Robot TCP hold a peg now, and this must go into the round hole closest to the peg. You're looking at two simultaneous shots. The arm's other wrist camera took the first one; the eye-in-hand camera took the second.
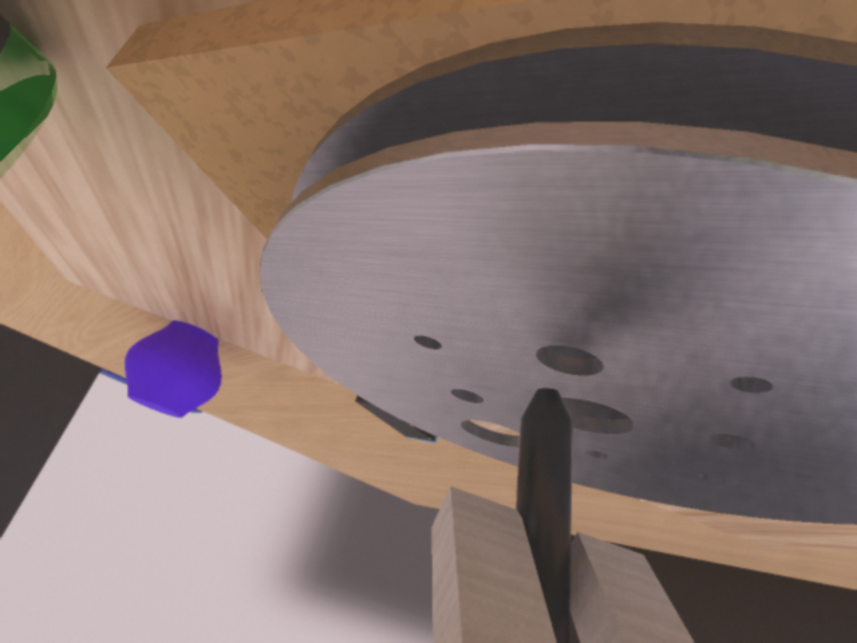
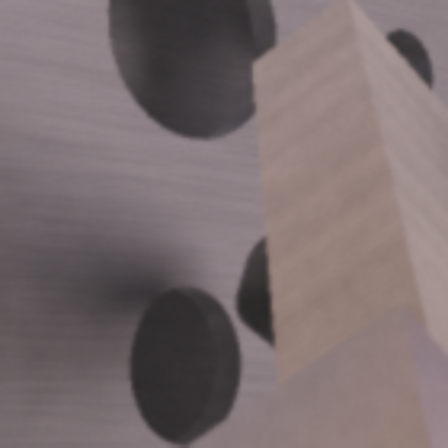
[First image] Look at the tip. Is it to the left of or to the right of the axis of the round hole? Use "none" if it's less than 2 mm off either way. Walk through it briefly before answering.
Tip at [547, 390], round hole at [569, 361]
Gap along the axis ≈ 4.7 mm
Pushed straight in, it lands at [552, 369]
Its miss has a component of 14.5 px to the left
Scale that way ≈ 5.3 px/mm
Offset = 14.5 / 5.3 = 2.7 mm
Final answer: Left
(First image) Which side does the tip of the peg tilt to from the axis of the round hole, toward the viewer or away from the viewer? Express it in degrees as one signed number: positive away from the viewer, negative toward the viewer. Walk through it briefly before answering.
If it were straight, the peg would be seen about 70° from end-on
It's seen about 76° from end-on
Its rear end leans 76 - 70 = 6° away from the viewer, so its tip points toward the viewer
Final answer: -6
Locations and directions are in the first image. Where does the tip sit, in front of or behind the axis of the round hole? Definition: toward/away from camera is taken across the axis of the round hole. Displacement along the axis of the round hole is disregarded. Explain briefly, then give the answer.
The first image: tip at [547, 390], round hole at [569, 361]
The second image: tip at [255, 304], round hole at [187, 364]
Let g be the gap along the axis, d the offset away from the first image's camera, and s the offset to the right in the first image
s ≈ -2.7 mm
In the first image it looks 6.6 mm out along the axis: 0.91 g + 0.4 d + 0.01 s = 6.6
In the second image it looks -5.0 mm across the axis (down is positive): -0.98 d - 0.22 s = -5.0
Solving: g = 4.8 mm, d = 5.7 mm
Final answer: Behind
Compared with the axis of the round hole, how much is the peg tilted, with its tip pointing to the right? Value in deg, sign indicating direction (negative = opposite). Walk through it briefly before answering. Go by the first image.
Tip at [547, 390]
30 mm back along its center line: [541, 555]
If it were straight, that would be at [511, 548]
The difference has a component of 31.0 px to the right
At about 5.89 px/mm, that's 31.0 / 5.89 = 5.3 mm
Its rear end leans asin(5.3 / 30) = 10° that way, so its tip points to the left
Final answer: -10
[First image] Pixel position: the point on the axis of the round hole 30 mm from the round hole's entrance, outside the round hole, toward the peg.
[534, 521]
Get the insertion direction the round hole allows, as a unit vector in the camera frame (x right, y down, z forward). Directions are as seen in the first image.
[0.29, -0.87, 0.41]
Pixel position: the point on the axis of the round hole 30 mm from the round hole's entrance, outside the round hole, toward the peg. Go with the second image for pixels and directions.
[438, 374]
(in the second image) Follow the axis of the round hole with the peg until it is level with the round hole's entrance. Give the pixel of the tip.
[222, 305]
